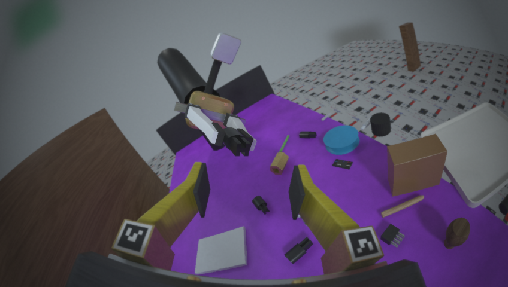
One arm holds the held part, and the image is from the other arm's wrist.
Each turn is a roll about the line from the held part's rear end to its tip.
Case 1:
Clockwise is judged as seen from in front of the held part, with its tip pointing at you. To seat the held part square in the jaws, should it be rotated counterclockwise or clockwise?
clockwise
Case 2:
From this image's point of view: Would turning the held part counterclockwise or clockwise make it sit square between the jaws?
clockwise
